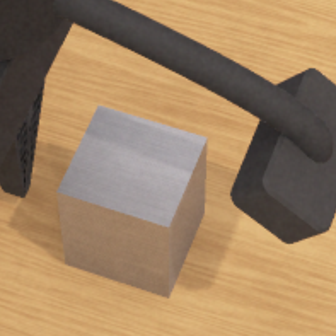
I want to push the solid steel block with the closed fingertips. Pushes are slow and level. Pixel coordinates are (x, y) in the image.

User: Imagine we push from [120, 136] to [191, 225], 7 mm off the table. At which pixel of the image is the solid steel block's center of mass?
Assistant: [134, 203]

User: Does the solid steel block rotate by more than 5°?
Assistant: Yes
